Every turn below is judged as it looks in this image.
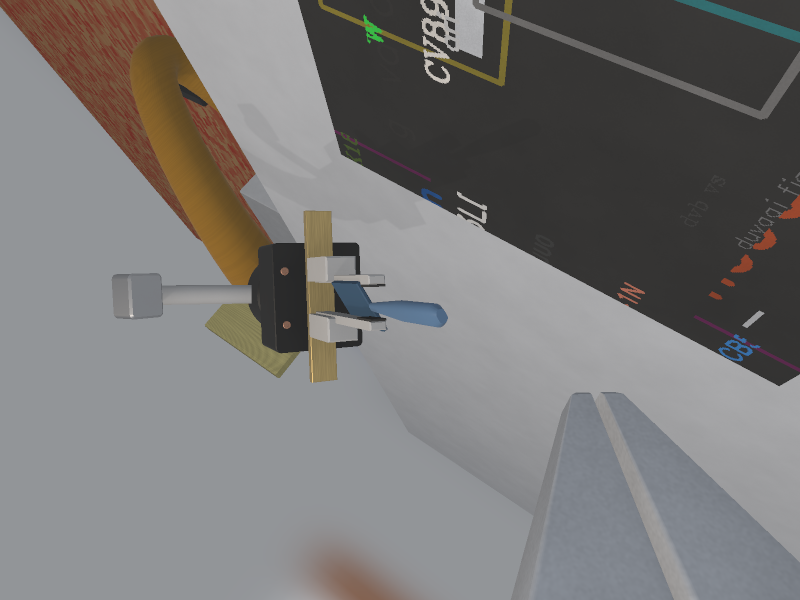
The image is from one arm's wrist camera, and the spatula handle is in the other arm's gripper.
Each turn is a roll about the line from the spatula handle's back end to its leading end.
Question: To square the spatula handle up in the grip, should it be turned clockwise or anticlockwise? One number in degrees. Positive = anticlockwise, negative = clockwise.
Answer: -30
